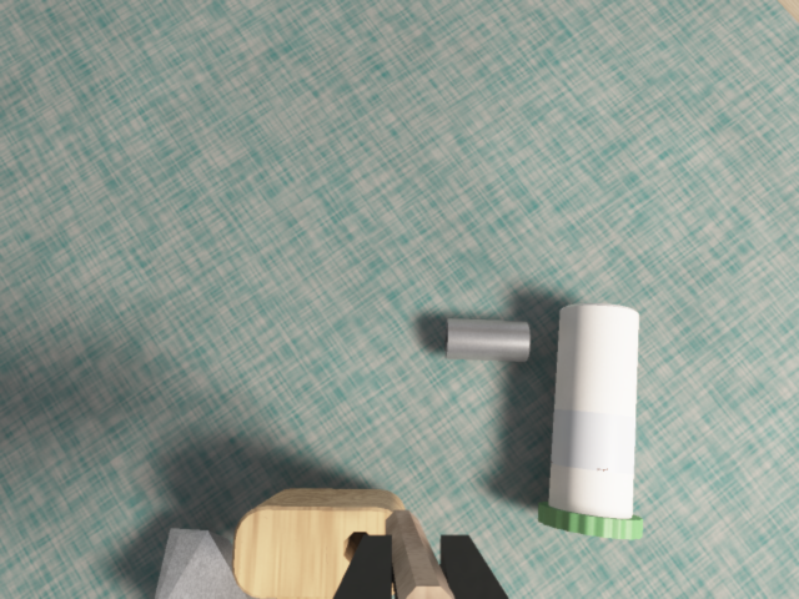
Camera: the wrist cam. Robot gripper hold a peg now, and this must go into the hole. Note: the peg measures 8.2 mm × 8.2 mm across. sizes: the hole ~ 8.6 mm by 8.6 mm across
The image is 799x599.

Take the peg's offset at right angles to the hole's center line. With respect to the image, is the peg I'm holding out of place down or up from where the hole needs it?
up
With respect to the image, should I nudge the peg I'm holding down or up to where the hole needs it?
down
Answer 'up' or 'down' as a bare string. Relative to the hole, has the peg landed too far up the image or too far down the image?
up
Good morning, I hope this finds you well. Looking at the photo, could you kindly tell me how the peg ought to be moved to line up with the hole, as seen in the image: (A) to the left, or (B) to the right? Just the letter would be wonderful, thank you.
A
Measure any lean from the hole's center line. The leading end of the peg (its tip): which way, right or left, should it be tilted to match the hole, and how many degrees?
Right, 3°
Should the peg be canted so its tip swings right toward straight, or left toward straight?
Right
